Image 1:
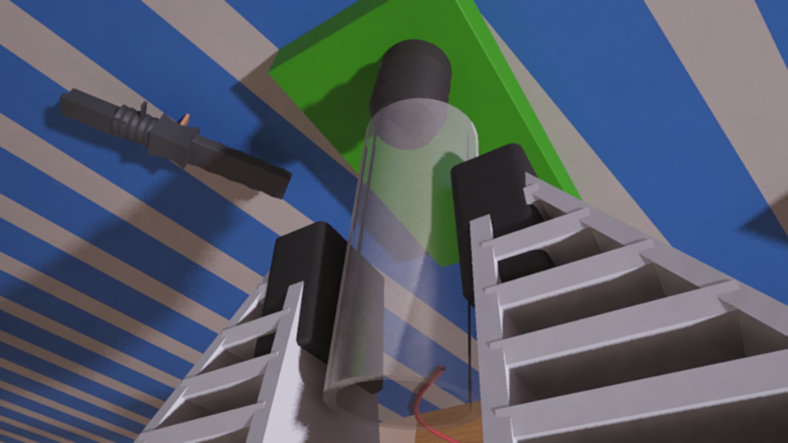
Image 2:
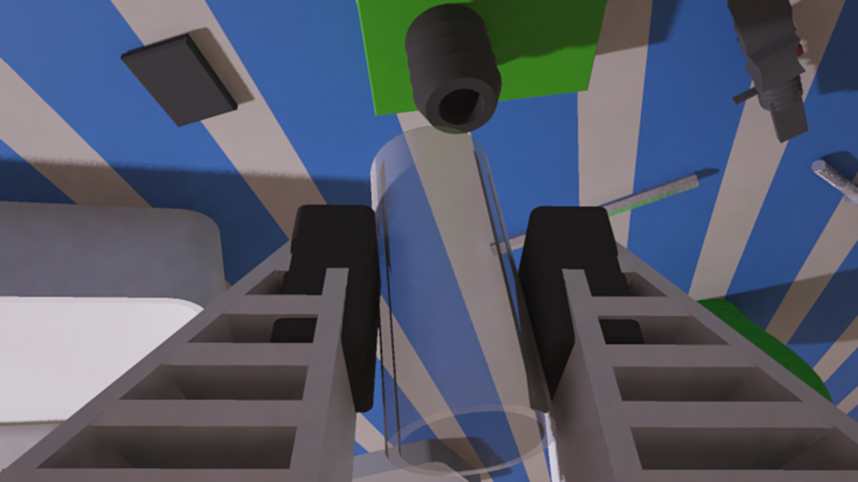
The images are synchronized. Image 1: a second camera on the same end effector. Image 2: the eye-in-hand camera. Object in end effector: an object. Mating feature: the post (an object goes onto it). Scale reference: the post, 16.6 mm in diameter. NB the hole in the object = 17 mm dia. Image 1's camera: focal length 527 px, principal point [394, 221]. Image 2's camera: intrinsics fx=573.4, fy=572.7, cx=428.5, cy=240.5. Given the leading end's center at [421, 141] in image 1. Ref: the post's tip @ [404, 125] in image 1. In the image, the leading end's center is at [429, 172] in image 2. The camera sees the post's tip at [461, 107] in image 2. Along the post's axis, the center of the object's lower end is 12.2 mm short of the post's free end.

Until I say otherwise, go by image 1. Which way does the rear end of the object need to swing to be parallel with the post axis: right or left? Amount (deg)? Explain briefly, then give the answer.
Leading end at [421, 141]
30 mm back along its center line: [411, 286]
If it were straight, that would be at [398, 277]
The difference has a component of 14.7 px right
At about 6.98 px/mm, that's 14.7 / 6.98 = 2.1 mm
Its rear end leans asin(2.1 / 30) = 4° that way, so its leading end points left
Final answer: Left, 4°

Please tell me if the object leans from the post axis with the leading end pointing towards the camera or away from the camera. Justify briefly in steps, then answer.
If it were straight, the object would be seen about 40° from end-on
It's seen about 44° from end-on
Its rear end leans 44 - 40 = 4° away from the camera, so its leading end points towards the camera
Final answer: Towards

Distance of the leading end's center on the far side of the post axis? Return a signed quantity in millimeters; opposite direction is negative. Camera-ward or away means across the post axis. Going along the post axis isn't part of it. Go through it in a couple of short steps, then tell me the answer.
Image 1: leading end at [421, 141], post at [404, 125]
Image 2: leading end at [429, 172], post at [461, 107]
Let g be the gap along the axis, d the offset away from image 1's camera, and s the offset to the right in image 1
s ≈ 3.7 mm
In image 1 it looks 2.1 mm out along the axis: 0.63 g + 0.78 d - 0.02 s = 2.1
In image 2 it looks 9.3 mm out along the axis: 0.67 g - 0.47 d - 0.58 s = 9.3
Solving: g = 12.2 mm, d = -7.0 mm
Final answer: -7.0
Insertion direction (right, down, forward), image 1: [0.14, -0.74, 0.66]
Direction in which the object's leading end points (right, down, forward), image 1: [0.08, -0.79, 0.61]
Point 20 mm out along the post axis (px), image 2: [480, 190]
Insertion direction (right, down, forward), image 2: [-0.12, -0.80, 0.59]
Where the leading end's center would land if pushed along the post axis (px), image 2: [421, 124]
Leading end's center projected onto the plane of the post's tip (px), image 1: [428, 101]
